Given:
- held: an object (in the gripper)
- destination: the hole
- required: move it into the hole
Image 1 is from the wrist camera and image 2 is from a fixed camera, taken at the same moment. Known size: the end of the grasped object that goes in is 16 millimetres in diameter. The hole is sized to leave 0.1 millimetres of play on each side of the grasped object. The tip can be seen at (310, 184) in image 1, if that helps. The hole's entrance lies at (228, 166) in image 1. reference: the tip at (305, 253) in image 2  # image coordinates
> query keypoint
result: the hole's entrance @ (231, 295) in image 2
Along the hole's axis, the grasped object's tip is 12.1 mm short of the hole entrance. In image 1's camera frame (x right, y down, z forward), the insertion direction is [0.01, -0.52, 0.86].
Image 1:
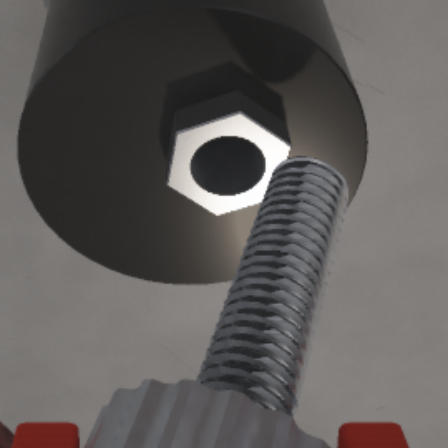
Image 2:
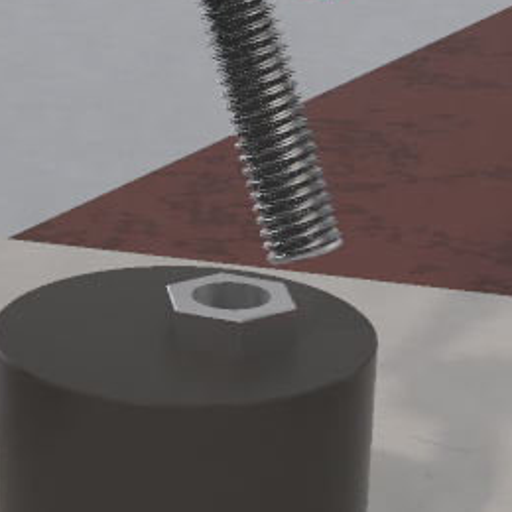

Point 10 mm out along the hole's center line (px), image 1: (231, 197)
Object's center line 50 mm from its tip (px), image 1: (243, 403)
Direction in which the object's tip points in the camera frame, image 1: [0.34, -0.56, 0.76]
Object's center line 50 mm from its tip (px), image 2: (236, 6)
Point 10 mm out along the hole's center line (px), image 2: (232, 249)
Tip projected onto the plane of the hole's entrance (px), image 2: (303, 309)
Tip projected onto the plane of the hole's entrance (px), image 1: (301, 148)

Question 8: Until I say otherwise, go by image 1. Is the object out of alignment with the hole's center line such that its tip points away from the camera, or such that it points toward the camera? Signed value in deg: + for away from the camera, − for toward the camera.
-1

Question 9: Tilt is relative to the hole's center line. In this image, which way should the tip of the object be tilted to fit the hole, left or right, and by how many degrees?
Left, 20 degrees

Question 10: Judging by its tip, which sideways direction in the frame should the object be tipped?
Left

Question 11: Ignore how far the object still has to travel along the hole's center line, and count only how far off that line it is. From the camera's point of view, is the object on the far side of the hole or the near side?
The near side

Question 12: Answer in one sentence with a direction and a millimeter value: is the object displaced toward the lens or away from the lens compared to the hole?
It is displaced 2 mm toward the lens.
